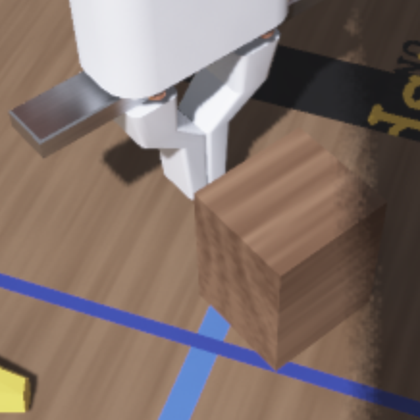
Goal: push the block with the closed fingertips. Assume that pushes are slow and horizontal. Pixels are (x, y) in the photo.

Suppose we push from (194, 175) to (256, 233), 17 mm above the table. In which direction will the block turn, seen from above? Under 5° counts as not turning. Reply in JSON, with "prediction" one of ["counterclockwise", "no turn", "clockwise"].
{"prediction": "no turn"}
